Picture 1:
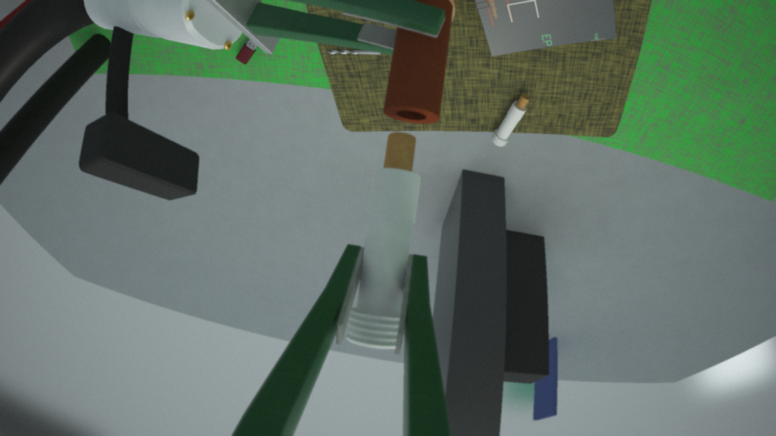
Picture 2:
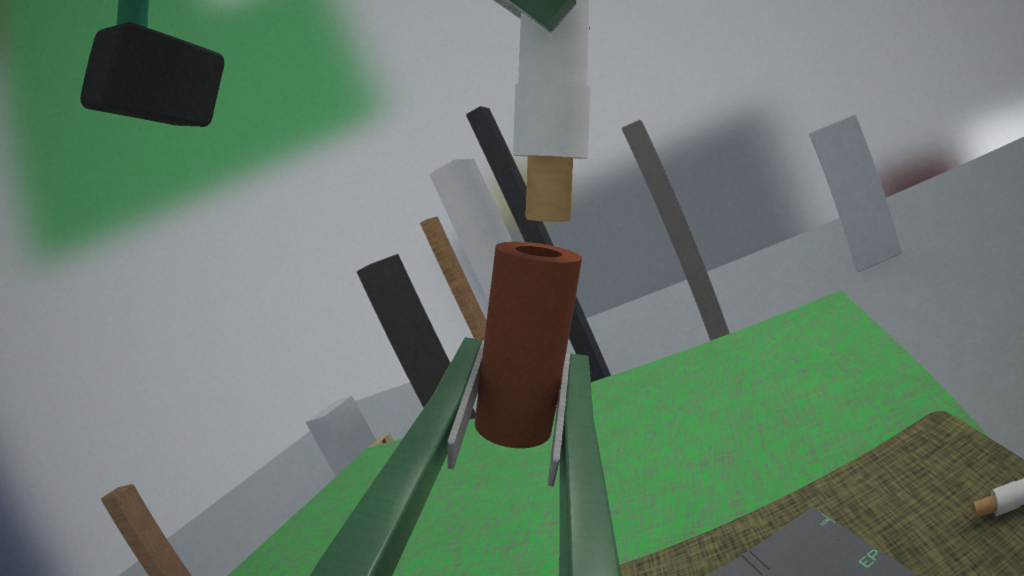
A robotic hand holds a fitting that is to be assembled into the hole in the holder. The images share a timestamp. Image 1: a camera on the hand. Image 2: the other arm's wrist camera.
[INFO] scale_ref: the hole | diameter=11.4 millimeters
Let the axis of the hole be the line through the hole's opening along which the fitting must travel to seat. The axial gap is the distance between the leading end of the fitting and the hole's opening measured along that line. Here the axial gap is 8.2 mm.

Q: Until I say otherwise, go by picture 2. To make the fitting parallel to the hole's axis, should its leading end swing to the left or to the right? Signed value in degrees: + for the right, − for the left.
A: -6
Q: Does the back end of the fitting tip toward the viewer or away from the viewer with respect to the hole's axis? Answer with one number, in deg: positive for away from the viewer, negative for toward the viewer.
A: 2
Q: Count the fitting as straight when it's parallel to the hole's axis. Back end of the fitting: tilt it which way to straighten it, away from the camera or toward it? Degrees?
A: Toward the camera, 2°
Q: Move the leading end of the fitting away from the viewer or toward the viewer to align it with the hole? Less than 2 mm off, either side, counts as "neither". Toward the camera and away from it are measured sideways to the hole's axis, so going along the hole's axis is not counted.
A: away
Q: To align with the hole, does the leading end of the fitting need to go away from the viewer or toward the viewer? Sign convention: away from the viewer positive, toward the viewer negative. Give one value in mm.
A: 2.4
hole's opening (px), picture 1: [411, 115]
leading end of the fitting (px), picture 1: [402, 136]
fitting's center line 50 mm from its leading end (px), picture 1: [383, 272]
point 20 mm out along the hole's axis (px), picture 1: [403, 167]
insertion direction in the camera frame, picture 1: [0.15, -0.99, 0.02]
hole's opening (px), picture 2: [538, 251]
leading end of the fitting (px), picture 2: [547, 219]
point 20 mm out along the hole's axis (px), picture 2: [550, 168]
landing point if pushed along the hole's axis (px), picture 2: [543, 253]
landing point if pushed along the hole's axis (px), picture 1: [405, 115]
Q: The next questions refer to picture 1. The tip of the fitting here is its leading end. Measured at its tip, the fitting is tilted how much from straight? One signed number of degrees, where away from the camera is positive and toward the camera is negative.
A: +6°
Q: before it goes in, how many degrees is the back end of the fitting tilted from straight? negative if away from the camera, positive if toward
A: +6°
